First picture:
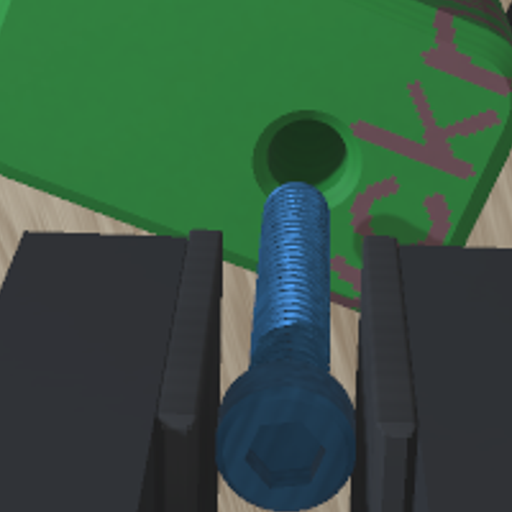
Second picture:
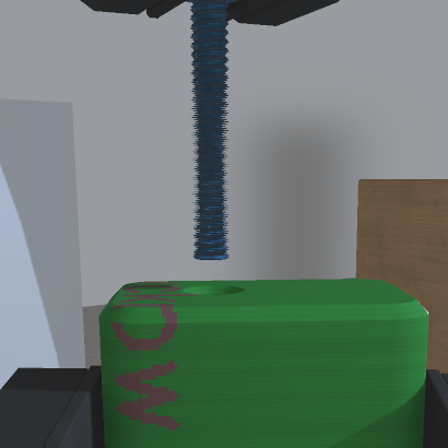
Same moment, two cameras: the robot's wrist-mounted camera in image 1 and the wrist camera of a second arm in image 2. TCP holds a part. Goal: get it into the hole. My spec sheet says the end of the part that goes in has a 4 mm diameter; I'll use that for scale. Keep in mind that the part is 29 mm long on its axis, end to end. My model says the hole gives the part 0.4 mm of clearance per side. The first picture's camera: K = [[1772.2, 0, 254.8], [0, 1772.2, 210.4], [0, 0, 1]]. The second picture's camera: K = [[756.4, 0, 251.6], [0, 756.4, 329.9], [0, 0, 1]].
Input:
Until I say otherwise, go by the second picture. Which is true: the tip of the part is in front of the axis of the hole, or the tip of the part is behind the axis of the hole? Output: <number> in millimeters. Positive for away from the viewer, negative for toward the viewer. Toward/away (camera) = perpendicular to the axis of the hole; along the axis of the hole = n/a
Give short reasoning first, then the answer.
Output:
The second picture: tip at (211, 258), hole at (213, 289)
The first picture: tip at (296, 211), hole at (307, 162)
Let g be the gap along the axis, d the offset away from the second picture's camera, and s the offset to the right in the second picture
s ≈ -0.2 mm
In the second picture it looks 3.4 mm out along the axis: 0.99 g + 0.15 d = 3.4
In the first picture it looks 2.9 mm out along the axis: 0.34 g + 0.87 d - 0.36 s = 2.9
Solving: g = 3.1 mm, d = 2.0 mm
Final answer: 2.0
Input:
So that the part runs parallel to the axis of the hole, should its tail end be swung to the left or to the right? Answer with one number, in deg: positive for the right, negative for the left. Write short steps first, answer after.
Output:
Tip at (211, 258)
20 mm back along its center line: (209, 64)
If it were straight, that would be at (208, 64)
The difference has a component of 1.4 px to the right
At about 9.75 px/mm, that's 1.4 / 9.75 = 0.1 mm
Its tail end leans asin(0.1 / 20) = 0° that way
Final answer: 0
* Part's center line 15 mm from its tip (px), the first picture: (291, 317)
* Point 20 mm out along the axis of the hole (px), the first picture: (304, 298)
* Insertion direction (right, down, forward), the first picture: [0.03, -0.36, 0.93]
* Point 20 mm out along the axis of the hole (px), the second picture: (210, 94)
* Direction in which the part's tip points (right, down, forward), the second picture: [0.00, 0.98, 0.21]
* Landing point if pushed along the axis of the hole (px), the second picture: (211, 287)
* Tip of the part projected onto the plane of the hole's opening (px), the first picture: (297, 192)
